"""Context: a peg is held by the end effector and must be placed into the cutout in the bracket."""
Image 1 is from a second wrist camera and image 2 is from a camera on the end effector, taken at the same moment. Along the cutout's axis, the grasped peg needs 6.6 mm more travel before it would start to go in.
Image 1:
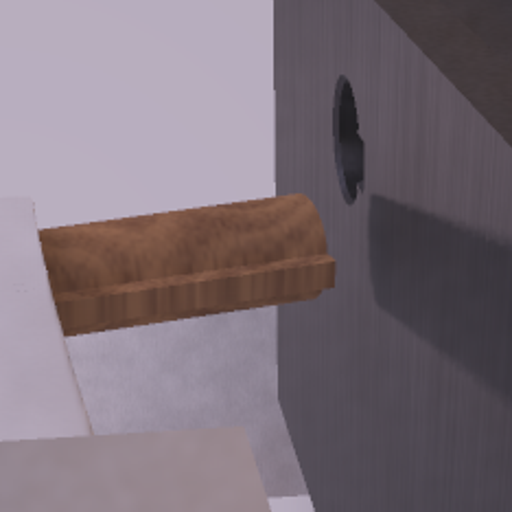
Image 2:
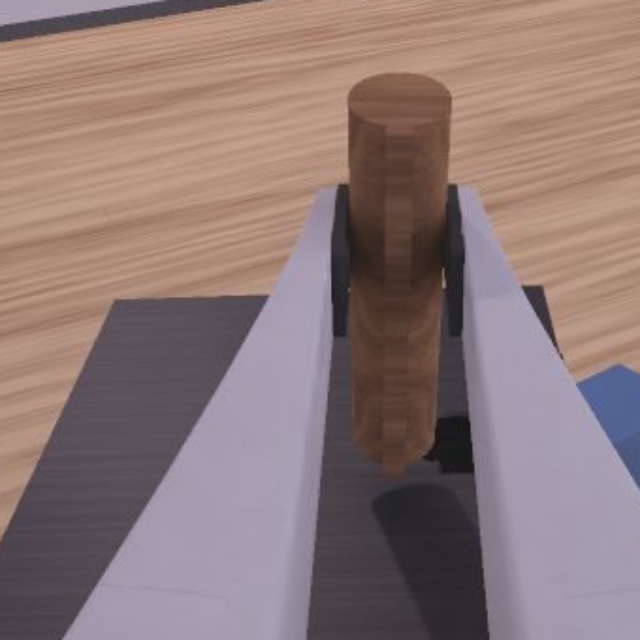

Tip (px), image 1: (304, 246)
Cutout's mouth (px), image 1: (345, 140)
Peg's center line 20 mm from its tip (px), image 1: (149, 269)
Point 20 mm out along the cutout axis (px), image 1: (184, 155)
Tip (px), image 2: (393, 434)
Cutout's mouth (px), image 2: (455, 437)
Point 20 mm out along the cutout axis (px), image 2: (453, 333)
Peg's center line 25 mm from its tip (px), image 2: (395, 317)
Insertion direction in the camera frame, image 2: [0.04, 0.90, 0.44]
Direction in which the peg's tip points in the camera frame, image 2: [-0.01, 0.77, 0.64]
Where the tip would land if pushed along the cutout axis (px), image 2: (395, 468)
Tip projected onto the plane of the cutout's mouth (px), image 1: (359, 241)
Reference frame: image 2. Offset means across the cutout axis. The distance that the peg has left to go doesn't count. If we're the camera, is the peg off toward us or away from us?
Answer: toward us
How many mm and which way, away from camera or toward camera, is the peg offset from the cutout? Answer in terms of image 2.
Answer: 8.3 mm toward the camera.
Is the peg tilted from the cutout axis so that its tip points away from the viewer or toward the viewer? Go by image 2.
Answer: Away
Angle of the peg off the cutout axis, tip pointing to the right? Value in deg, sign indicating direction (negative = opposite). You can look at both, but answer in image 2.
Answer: -3.0
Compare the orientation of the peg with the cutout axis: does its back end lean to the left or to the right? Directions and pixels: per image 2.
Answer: Right
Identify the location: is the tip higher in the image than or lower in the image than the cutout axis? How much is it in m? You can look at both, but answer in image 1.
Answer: 0.0125 m lower
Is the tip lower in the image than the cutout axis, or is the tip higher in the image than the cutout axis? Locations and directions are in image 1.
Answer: Lower
